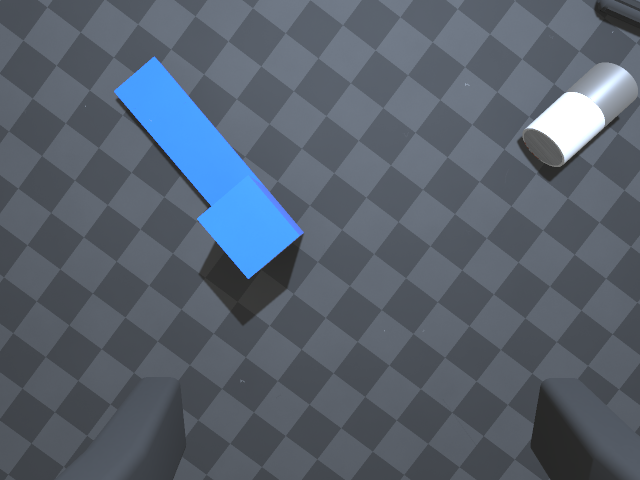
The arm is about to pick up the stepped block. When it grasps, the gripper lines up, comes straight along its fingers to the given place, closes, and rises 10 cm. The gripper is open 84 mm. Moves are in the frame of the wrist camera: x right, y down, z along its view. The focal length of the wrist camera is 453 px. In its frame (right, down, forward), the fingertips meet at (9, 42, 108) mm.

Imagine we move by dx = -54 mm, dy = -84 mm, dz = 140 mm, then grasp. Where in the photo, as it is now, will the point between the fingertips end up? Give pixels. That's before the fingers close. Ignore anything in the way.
(238, 162)

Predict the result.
A finger catches its edge, and pushes it aside.

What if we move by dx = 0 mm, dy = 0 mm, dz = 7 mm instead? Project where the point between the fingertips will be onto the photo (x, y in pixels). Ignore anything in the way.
(357, 404)

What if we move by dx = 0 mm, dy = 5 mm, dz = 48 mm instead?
(347, 375)

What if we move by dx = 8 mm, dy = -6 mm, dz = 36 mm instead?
(375, 353)

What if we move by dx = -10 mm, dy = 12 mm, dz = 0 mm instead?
(316, 464)
